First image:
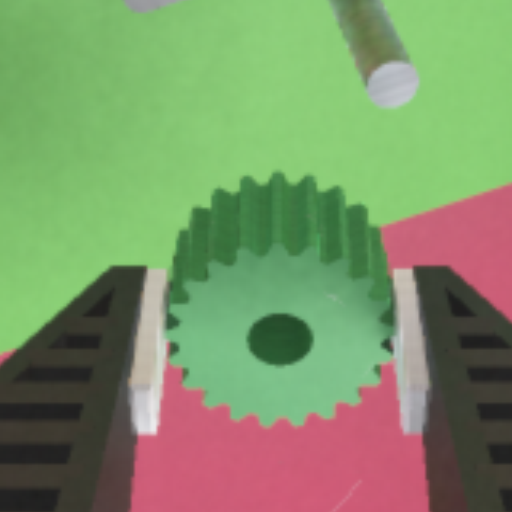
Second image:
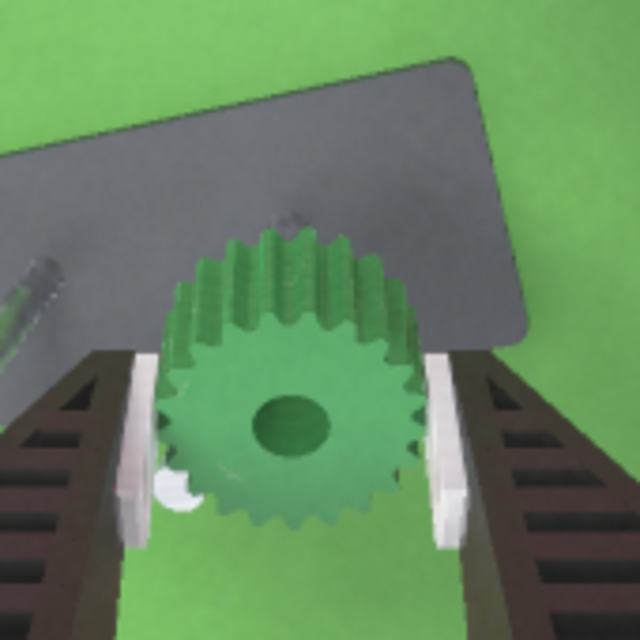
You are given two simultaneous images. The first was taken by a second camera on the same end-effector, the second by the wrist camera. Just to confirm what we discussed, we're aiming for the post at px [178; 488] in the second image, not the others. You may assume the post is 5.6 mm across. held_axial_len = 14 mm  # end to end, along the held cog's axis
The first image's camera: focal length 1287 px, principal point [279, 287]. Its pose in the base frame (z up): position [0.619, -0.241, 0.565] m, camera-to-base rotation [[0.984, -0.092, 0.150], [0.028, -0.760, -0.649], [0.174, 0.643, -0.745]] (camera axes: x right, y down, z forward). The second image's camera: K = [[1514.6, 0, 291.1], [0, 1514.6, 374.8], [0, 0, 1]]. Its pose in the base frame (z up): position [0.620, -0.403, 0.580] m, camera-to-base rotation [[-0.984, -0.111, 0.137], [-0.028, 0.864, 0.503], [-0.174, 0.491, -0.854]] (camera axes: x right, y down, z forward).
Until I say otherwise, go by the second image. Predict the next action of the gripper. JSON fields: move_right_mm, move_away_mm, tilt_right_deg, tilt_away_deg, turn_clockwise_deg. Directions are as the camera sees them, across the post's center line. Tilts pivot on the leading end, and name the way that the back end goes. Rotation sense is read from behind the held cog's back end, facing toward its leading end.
{"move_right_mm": -4.8, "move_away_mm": 23.6, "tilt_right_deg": -11, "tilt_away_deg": -2, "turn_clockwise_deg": 0}
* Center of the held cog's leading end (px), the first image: [280, 263]
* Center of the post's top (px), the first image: [393, 85]
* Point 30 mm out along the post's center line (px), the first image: [474, 264]
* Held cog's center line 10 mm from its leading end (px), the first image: [280, 316]
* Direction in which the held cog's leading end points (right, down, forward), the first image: [0.00, -0.58, 0.82]
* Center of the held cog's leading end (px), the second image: [291, 337]
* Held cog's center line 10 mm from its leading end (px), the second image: [291, 399]
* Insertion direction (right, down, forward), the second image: [0.17, -0.49, 0.85]
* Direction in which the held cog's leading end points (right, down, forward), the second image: [0.00, -0.58, 0.82]
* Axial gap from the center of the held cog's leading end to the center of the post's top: 2.5 mm
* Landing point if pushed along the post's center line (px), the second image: [295, 325]
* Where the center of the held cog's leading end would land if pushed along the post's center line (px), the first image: [276, 250]
